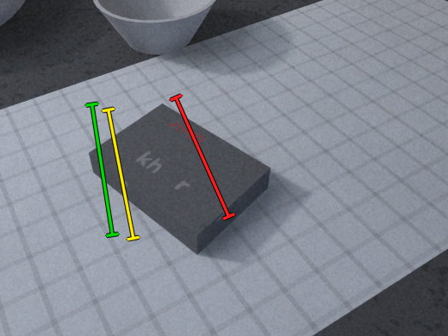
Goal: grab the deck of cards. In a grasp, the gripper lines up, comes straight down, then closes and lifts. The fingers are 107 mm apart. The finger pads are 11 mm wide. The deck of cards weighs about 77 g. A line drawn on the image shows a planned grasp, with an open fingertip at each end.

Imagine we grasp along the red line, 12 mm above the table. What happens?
A finger hits the deck of cards on the way in.
